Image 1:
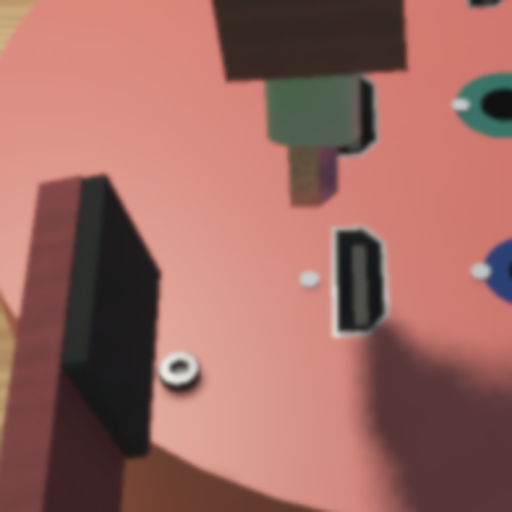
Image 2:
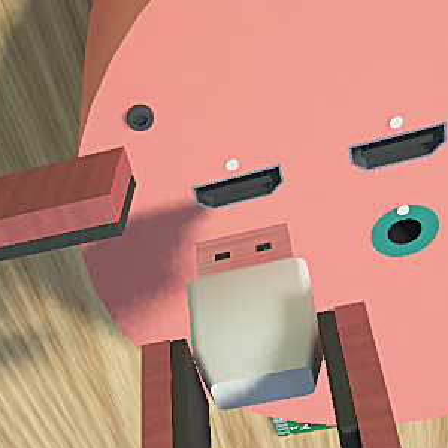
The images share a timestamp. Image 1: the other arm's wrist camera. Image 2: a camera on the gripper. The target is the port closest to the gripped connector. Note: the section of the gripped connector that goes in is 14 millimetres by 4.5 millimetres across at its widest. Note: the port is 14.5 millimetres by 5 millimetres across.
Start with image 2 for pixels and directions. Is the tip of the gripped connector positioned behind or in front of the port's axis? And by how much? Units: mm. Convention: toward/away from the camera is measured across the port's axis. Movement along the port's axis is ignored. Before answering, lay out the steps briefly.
Image 2: leading end at (243, 242), port at (238, 189)
Image 1: leading end at (315, 158), port at (359, 279)
Let g be the gap along the axis, d the offset away from image 2's camera, and s the offset to the right in image 2
s ≈ -0.4 mm
In image 2 it looks 7.9 mm out along the axis: 0.61 g + 0.79 d = 7.9
In image 1 it looks -3.5 mm across the axis (right is positive): 0.99 d + 0.13 s = -3.5
Solving: g = 17.5 mm, d = -3.5 mm
Answer: 3.5 mm in front
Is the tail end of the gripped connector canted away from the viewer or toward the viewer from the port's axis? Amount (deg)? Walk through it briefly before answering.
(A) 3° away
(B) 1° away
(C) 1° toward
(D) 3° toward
Leading end at (243, 242)
20 mm back along its center line: (256, 343)
If it were straight, that would be at (255, 338)
The difference has a component of 4.9 px away from the viewer
At about 4.9 px/mm, that's 4.9 / 4.9 = 1.0 mm
Its tail end leans asin(1.0 / 20) = 3° that way, so its leading end points toward the viewer
Answer: A
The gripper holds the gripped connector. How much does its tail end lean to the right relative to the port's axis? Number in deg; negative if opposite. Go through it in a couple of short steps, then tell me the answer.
Leading end at (243, 242)
20 mm back along its center line: (256, 343)
If it were straight, that would be at (255, 338)
The difference has a component of 0.9 px to the right
At about 7.33 px/mm, that's 0.9 / 7.33 = 0.1 mm
Its tail end leans asin(0.1 / 20) = 0° that way
Answer: 0
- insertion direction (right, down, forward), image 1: [0.09, 0.70, 0.71]
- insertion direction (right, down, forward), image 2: [-0.01, -0.77, 0.63]
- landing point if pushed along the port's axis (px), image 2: (234, 172)
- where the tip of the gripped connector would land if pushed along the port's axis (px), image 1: (326, 280)
